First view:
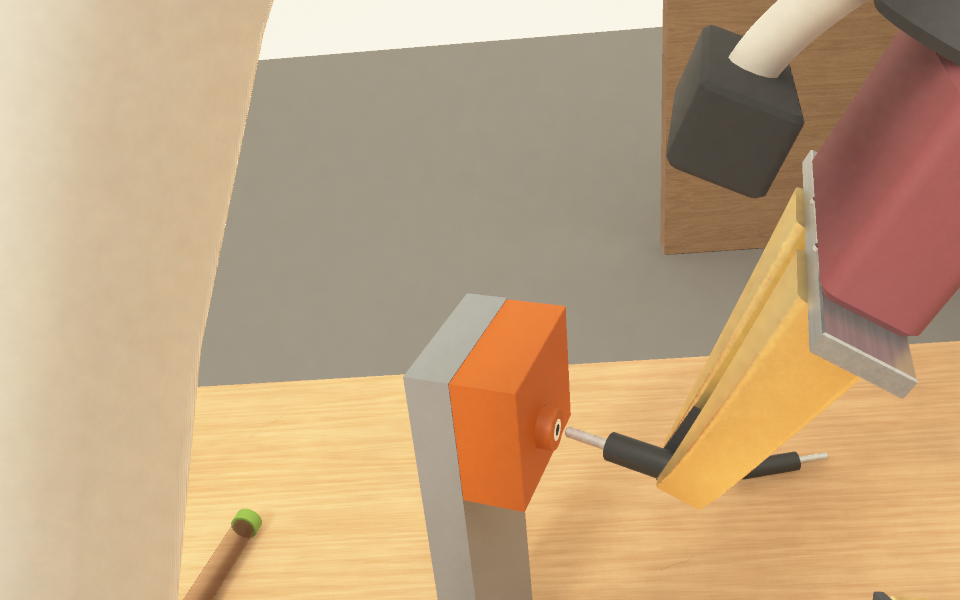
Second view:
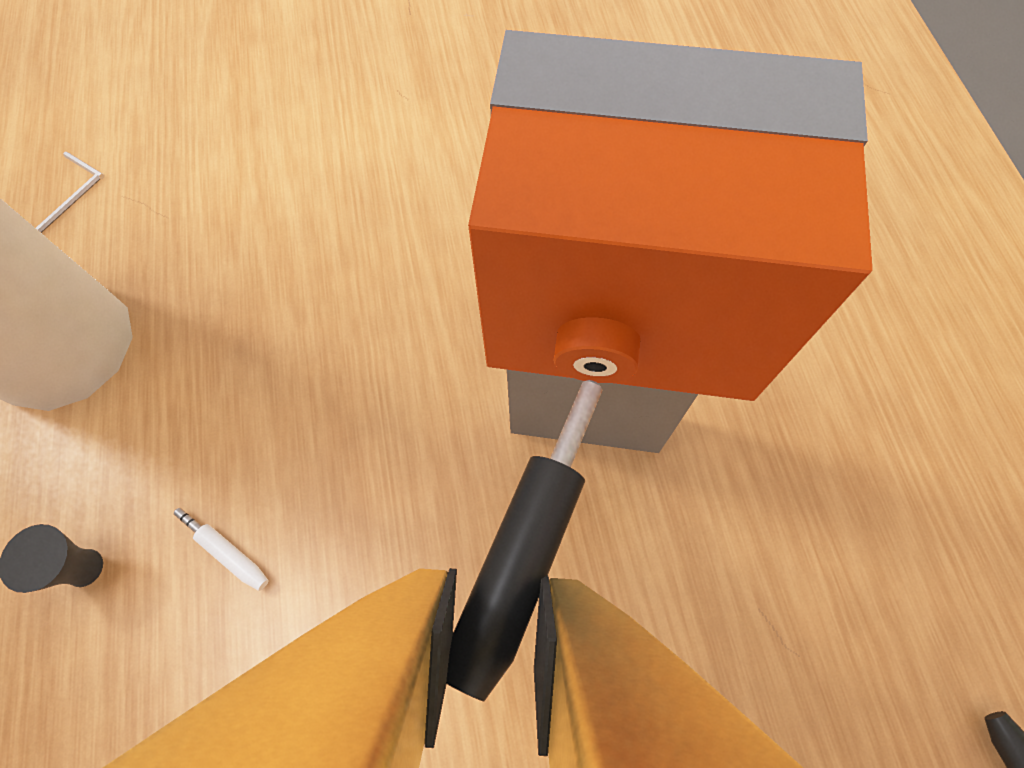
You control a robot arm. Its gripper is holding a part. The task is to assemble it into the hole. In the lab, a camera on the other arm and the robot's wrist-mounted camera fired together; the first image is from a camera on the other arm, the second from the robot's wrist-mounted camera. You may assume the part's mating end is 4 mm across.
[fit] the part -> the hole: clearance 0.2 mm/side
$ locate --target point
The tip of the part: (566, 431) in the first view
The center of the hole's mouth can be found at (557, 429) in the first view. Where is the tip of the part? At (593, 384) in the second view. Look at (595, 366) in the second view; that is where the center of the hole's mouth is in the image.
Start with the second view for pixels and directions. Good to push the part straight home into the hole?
No. Tilt the part's back end 15 degrees right, pivoting on its leading end. Then guide it straight in.

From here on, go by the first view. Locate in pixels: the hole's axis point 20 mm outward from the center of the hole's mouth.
(610, 438)

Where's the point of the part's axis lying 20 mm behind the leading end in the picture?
(615, 448)

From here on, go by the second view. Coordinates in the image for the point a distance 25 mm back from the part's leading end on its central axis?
(542, 506)

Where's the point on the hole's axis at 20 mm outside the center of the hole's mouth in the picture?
(584, 469)

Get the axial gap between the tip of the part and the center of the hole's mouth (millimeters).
3.6

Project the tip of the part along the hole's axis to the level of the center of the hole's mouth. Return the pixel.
(595, 366)

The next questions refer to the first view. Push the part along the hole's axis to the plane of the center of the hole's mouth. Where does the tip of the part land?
(557, 429)
